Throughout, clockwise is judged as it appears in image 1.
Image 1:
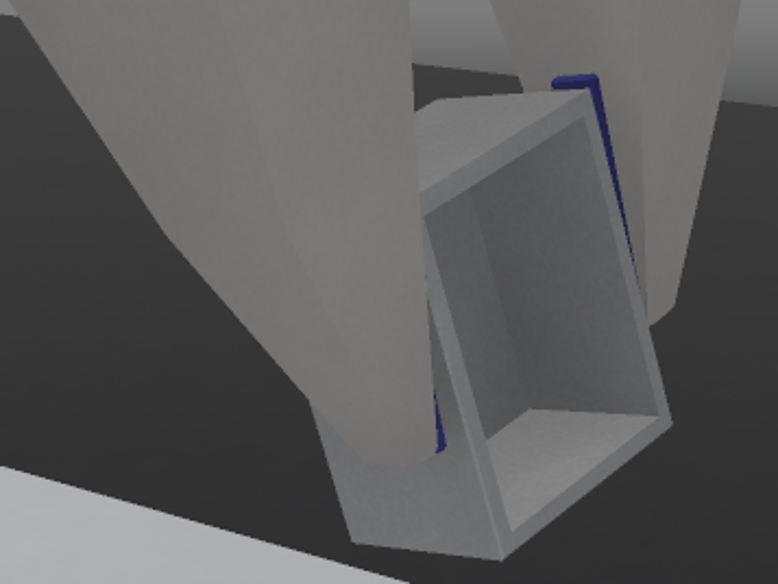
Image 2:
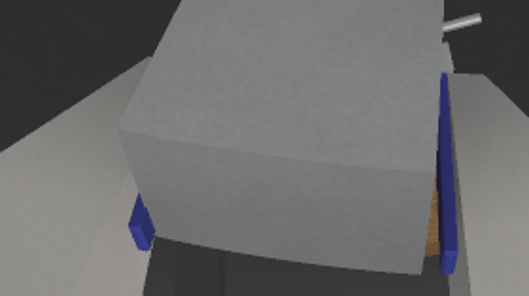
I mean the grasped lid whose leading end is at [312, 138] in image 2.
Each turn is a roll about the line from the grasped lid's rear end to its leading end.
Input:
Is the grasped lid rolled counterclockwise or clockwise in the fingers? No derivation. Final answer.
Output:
Counterclockwise

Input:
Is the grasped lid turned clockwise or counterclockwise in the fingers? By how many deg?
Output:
Counterclockwise, 4.3°

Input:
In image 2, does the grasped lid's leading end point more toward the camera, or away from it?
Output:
Away
